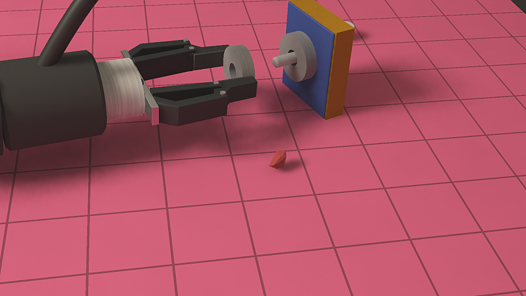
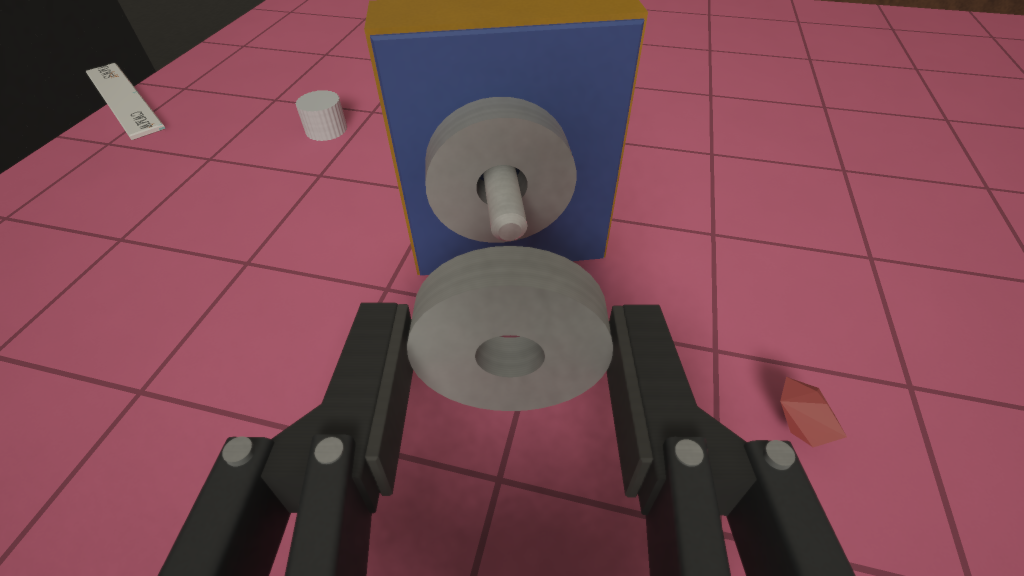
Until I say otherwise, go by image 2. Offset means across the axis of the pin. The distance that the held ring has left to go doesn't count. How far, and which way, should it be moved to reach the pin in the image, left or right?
3.4 mm right

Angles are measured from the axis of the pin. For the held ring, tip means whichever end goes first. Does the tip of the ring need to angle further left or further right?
Further left

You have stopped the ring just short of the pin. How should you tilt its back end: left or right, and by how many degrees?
Right, 7°

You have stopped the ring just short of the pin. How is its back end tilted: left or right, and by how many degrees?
Left, 7°

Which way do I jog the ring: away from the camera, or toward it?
toward

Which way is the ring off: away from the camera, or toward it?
away

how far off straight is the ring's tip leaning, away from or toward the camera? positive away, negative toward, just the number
+3°

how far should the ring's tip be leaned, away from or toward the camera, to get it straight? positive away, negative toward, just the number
-3°
